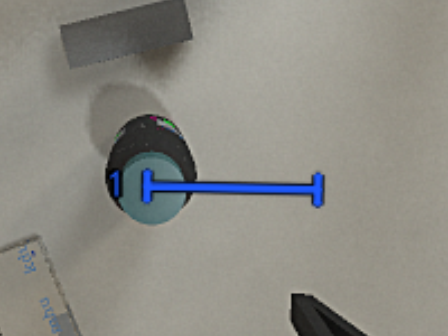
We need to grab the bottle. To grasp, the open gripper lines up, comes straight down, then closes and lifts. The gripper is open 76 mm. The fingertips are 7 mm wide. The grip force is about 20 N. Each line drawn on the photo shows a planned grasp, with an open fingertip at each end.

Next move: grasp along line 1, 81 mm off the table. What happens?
A finger hits the bottle on the way in.
